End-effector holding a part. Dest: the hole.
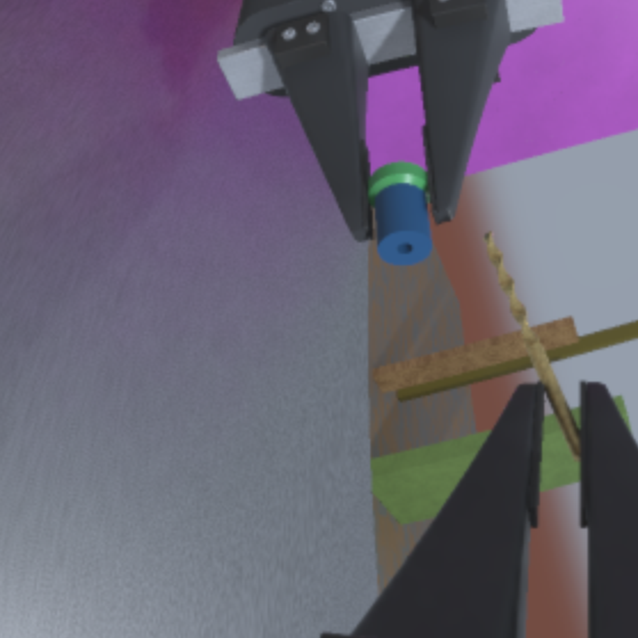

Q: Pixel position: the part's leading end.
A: (487, 235)
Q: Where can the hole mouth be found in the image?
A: (405, 248)
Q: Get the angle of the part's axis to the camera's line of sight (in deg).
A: 49
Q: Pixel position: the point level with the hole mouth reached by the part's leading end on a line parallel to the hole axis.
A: (483, 213)
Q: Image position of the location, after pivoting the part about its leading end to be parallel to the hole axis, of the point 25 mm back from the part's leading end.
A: (505, 325)
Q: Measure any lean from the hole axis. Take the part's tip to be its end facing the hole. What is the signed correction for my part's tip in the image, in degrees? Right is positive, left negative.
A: 8°
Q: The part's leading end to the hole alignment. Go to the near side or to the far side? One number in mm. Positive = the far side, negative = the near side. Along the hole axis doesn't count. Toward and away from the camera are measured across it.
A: 9.2
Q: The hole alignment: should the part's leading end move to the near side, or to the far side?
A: Far side
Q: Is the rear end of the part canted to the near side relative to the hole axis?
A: Yes
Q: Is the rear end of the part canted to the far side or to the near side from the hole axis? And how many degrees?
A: 3° to the near side
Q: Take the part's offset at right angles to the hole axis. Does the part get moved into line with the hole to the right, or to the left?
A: left
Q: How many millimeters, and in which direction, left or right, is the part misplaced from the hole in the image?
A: 20.3 mm, right
